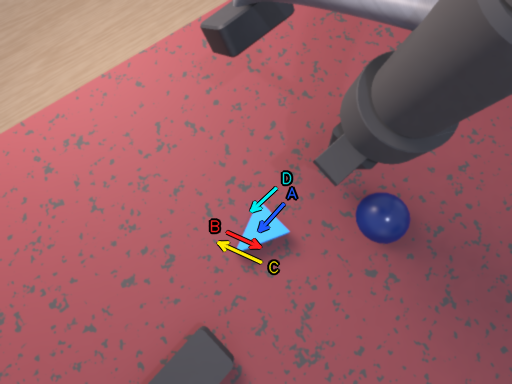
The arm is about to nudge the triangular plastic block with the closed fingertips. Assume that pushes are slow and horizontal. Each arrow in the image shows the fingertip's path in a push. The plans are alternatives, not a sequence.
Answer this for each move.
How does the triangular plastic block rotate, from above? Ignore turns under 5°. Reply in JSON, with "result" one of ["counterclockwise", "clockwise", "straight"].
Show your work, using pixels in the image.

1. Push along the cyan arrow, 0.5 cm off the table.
Center of mass: (261, 228)
Path: (275, 188) to (251, 210)
Looking along the push, its line passes 2.0 cm right of the center of mass.
Pushing on the right turns it counterclockwise.
Answer: {"result": "counterclockwise"}

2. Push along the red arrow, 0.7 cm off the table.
Center of mass: (261, 228)
Path: (227, 232) to (259, 246)
Looking along the push, its line passes 1.7 cm right of the center of mass.
Pushing on the right turns it counterclockwise.
Answer: {"result": "counterclockwise"}
